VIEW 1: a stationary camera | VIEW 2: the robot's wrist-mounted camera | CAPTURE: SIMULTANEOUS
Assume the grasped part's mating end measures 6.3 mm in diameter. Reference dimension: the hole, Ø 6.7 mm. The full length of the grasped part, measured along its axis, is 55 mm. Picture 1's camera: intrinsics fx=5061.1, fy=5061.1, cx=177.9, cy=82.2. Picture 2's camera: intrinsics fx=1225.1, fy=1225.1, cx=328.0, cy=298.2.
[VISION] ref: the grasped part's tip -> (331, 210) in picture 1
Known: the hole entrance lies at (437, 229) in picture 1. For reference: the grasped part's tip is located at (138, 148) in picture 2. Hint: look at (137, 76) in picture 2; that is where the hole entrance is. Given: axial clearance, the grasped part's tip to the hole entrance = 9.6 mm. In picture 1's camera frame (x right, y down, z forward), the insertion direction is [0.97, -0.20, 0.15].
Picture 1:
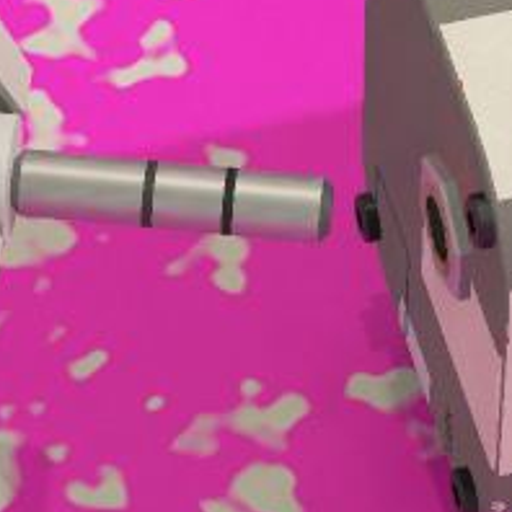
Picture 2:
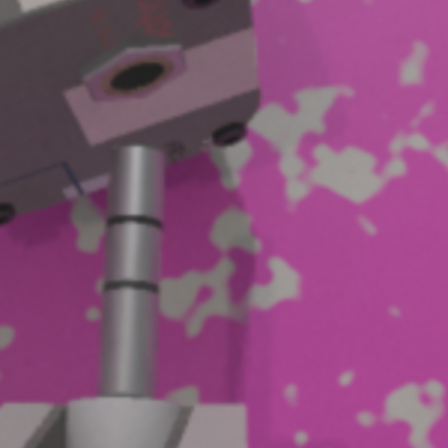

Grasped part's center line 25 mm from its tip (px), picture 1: (65, 186)
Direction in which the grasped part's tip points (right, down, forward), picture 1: [0.99, 0.09, -0.07]
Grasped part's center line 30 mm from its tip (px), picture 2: (125, 406)
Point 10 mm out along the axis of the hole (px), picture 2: (164, 151)
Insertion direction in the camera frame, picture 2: [-0.35, -0.91, 0.21]
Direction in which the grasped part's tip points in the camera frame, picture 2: [0.01, -0.97, 0.24]
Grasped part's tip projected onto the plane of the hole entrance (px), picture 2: (111, 75)
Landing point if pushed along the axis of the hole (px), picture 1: (429, 189)

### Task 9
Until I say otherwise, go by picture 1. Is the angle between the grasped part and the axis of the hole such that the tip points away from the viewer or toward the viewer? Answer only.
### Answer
Toward

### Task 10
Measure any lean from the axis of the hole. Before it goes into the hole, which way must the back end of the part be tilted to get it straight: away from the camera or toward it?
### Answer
The back end must be tilted 12° toward the camera.

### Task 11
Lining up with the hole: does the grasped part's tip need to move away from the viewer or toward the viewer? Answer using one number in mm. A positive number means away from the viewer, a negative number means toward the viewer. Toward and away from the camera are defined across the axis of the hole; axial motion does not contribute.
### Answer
0

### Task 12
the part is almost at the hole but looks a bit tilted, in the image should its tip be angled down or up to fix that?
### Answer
its tip should be angled up.
